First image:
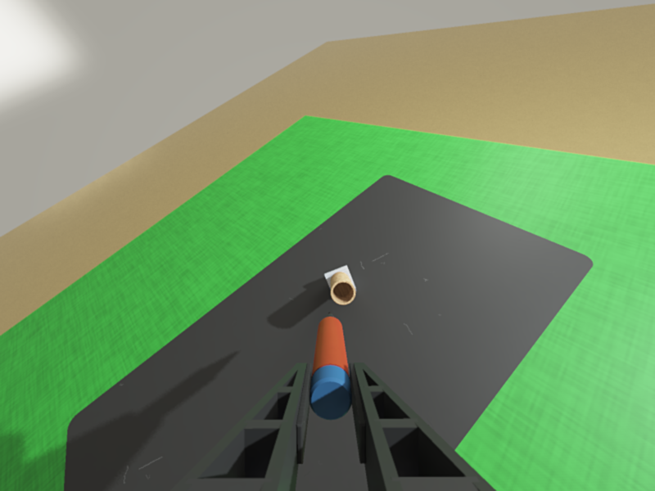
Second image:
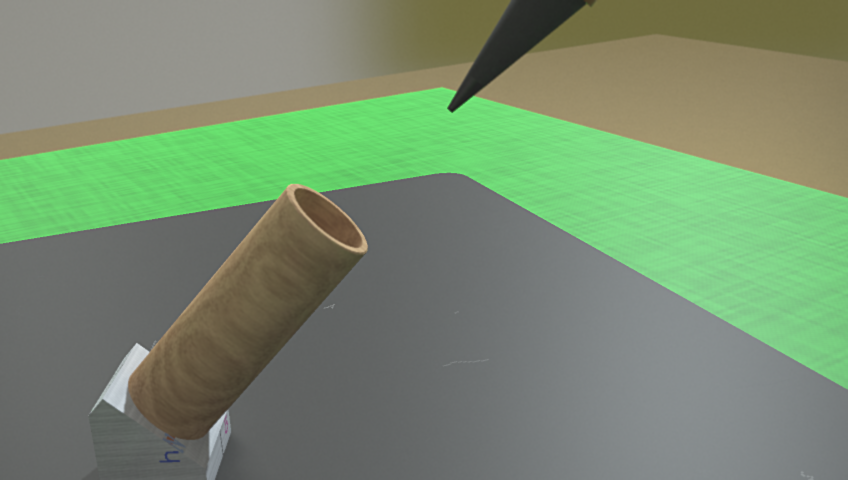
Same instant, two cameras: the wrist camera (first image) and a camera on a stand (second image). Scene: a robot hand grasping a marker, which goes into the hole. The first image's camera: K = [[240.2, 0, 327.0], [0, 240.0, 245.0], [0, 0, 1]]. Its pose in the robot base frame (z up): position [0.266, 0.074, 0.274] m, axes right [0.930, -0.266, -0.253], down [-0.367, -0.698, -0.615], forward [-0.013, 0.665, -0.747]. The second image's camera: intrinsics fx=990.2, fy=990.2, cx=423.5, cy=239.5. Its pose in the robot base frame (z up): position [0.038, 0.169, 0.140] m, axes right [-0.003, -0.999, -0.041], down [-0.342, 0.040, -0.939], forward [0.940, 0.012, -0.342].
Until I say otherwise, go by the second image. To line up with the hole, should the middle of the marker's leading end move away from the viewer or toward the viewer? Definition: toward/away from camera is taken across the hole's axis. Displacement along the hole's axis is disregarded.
Away
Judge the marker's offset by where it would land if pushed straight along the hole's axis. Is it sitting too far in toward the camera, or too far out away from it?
Too far in toward the camera
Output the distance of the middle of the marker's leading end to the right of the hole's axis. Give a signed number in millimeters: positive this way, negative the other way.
5
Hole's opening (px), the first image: (343, 292)
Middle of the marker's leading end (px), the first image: (329, 313)
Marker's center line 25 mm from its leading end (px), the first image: (330, 323)
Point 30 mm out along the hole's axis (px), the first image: (345, 300)
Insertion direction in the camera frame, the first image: [0.01, -0.02, 1.00]
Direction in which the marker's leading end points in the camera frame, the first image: [0.01, -0.02, 1.00]
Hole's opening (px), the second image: (328, 217)
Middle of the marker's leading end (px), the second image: (449, 110)
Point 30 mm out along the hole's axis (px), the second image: (410, 123)
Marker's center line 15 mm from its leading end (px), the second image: (496, 56)
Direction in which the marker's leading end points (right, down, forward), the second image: [-0.64, 0.72, 0.26]
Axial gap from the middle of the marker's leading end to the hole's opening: 40 mm
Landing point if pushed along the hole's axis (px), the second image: (331, 246)
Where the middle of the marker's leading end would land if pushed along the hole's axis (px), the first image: (329, 300)
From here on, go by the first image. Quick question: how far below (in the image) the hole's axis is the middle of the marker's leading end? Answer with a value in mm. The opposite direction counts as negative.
8
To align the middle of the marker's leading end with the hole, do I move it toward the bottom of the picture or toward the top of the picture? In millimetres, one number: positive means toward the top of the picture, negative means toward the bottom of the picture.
8
